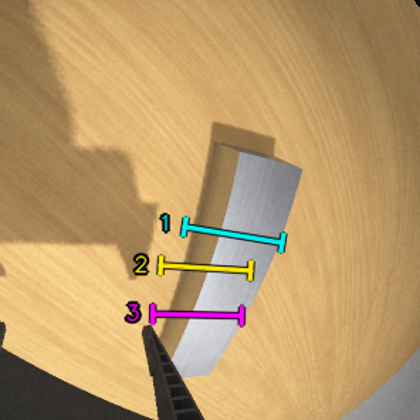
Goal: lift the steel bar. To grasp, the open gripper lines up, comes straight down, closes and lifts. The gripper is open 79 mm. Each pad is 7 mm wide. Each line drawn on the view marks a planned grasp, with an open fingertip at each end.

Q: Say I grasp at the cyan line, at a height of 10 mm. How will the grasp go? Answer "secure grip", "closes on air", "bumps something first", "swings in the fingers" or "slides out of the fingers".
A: swings in the fingers
